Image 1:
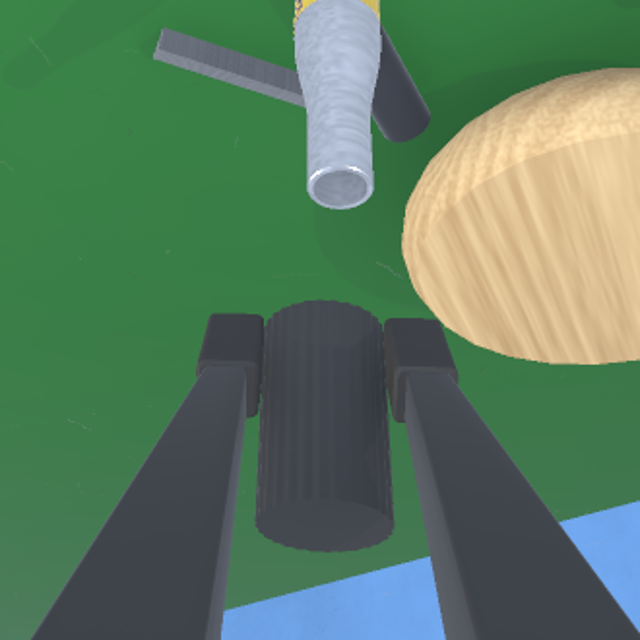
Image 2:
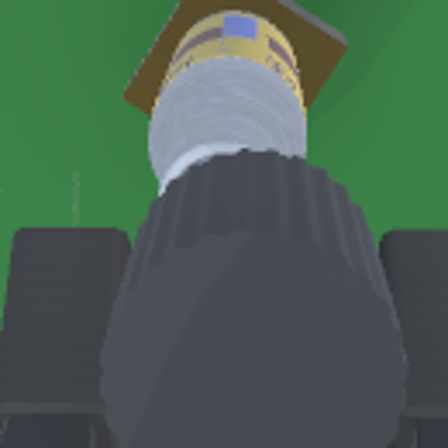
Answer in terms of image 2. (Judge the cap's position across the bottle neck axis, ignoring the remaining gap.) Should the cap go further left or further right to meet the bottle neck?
left
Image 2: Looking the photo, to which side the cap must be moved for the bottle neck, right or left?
Left
